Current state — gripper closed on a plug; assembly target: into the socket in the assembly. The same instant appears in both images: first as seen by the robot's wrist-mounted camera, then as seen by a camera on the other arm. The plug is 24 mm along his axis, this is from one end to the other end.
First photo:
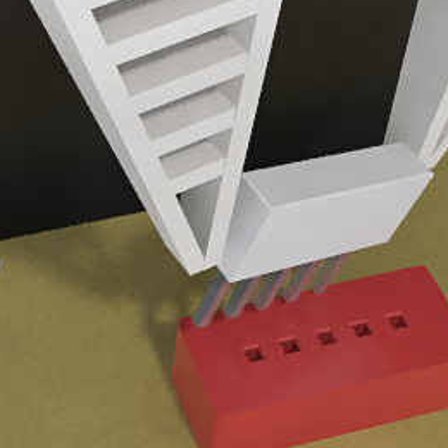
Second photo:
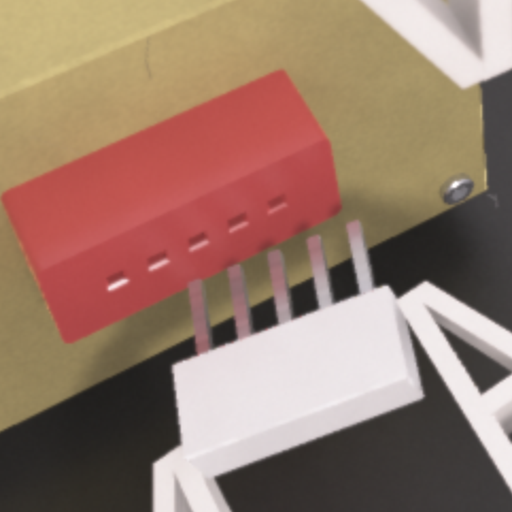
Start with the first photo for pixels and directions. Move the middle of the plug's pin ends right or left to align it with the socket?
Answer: Right
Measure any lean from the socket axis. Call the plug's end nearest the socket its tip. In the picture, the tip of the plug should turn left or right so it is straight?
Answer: right
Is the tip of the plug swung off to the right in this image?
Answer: No.
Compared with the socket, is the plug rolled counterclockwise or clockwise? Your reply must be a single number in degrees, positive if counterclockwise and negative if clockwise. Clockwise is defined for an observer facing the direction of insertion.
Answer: 13.7
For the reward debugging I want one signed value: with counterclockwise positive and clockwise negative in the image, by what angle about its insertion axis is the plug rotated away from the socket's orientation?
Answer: 13.7°
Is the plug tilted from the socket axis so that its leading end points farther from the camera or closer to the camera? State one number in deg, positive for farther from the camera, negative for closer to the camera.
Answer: -9.0
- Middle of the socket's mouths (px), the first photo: [326, 336]
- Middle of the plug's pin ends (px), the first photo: [259, 305]
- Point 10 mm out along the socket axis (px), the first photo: [341, 288]
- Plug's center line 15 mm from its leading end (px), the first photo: [309, 225]
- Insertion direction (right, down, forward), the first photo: [0.00, 0.63, 0.78]
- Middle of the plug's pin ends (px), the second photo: [275, 254]
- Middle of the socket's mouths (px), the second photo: [198, 241]
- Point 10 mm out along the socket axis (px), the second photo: [232, 304]
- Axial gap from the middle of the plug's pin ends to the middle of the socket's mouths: 3 mm
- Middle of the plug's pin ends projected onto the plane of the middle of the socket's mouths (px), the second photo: [264, 235]
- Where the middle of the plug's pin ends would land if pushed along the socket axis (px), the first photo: [256, 319]
